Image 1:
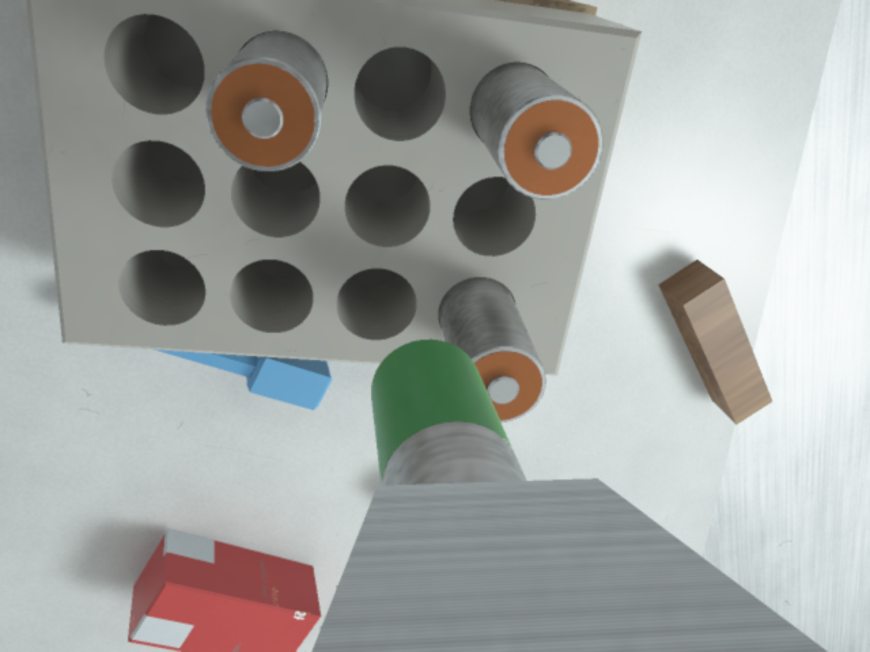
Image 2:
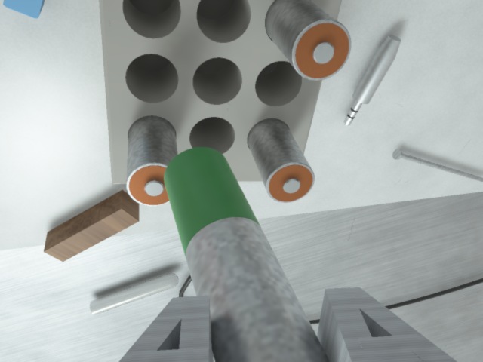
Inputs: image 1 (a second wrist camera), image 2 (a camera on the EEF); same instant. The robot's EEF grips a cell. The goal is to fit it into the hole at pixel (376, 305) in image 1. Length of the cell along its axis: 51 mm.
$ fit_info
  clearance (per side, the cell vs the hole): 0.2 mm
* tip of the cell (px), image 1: (425, 388)
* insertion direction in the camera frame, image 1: [-0.10, -0.46, 0.88]
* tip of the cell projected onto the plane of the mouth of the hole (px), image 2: (182, 94)
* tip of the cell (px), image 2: (196, 174)
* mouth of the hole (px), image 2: (152, 79)
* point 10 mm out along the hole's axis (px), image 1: (378, 331)
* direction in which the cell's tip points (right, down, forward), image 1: [-0.13, -0.35, 0.93]
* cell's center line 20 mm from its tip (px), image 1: (448, 471)
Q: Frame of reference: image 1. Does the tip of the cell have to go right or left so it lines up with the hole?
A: left
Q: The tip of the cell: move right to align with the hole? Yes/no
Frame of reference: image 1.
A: no
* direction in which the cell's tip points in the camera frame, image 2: [-0.31, -0.59, 0.75]
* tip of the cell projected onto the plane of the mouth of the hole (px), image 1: (405, 264)
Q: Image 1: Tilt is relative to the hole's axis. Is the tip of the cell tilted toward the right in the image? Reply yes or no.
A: no
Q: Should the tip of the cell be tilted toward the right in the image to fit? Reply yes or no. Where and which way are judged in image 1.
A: yes
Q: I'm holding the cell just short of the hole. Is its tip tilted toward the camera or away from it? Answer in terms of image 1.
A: Away from the camera.
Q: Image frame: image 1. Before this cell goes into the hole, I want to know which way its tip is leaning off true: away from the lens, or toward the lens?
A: Away from the lens
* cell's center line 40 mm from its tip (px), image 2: (260, 336)
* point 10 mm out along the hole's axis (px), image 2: (153, 93)
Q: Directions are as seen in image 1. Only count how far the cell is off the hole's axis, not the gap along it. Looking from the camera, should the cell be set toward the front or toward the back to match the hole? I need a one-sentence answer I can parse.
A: It should be set toward the back.
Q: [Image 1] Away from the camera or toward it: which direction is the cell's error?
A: Toward the camera.
